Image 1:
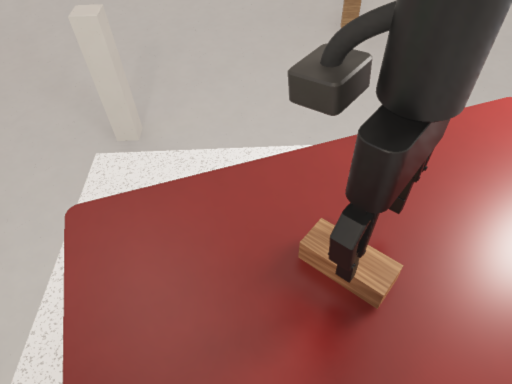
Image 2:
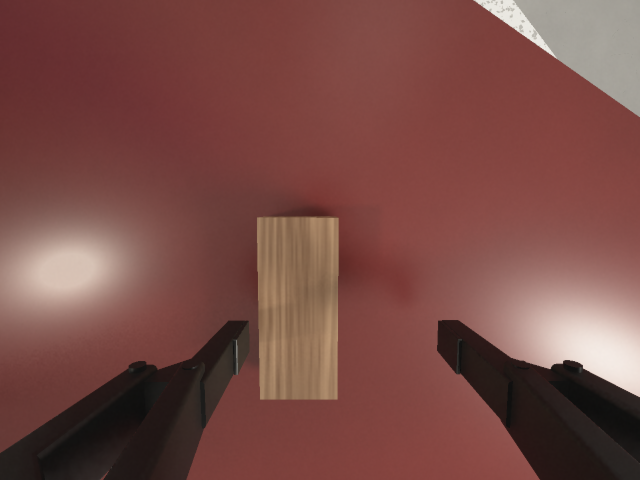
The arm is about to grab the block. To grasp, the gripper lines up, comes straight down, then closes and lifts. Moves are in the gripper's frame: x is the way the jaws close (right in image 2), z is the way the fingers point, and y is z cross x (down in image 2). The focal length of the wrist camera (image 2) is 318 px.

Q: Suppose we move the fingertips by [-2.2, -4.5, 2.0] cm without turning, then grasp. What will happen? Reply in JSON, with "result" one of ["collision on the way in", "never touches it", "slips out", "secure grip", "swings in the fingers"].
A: {"result": "secure grip"}

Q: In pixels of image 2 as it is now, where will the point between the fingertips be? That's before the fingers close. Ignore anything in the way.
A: [294, 228]

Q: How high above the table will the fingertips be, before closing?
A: 1.2 cm

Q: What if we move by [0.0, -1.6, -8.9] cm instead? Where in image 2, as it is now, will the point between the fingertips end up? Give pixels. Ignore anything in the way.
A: [387, 464]
